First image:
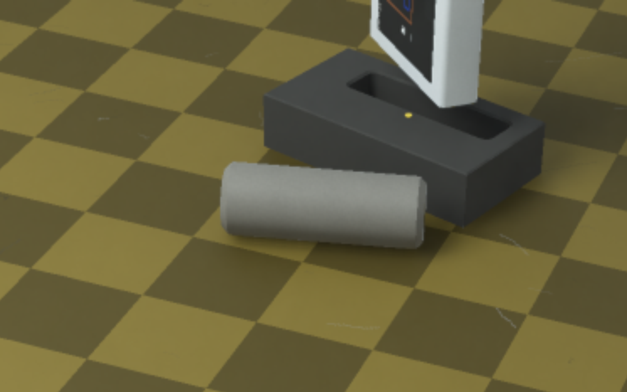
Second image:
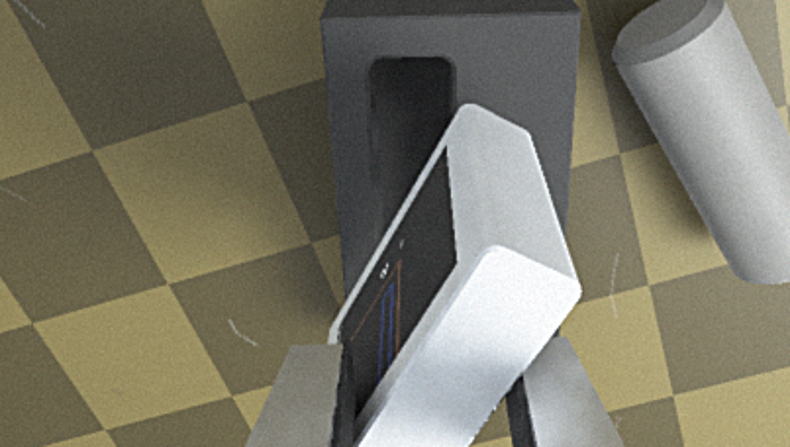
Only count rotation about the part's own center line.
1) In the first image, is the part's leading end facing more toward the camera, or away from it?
away
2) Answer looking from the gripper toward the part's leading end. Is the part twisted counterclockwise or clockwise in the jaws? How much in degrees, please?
30° clockwise
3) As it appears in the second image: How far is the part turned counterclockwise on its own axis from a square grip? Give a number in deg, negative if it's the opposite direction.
-30
